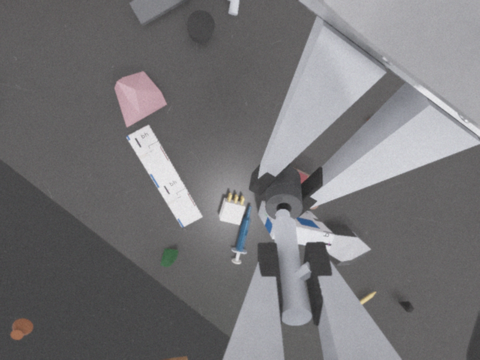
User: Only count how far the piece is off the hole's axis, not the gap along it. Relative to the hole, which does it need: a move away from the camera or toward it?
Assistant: away
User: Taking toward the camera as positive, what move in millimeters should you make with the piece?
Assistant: -4.1 mm
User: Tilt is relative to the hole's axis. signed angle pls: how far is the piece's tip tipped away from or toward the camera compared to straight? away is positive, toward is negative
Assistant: +2°
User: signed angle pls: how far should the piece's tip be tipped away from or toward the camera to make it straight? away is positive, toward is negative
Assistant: -2°
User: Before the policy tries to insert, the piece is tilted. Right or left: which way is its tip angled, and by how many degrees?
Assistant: Left, 5 degrees
